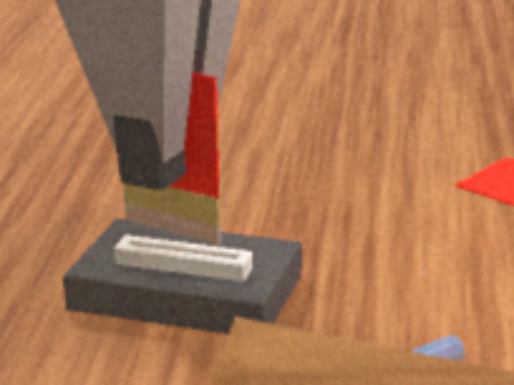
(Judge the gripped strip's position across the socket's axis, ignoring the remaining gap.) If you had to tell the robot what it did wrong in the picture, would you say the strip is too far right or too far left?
I'd say it's too far left.

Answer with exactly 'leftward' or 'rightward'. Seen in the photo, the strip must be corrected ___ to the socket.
rightward

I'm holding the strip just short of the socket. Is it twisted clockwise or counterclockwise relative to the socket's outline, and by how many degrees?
Clockwise, 15 degrees.

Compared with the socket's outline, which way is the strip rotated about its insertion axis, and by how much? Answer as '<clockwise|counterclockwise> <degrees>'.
clockwise 15
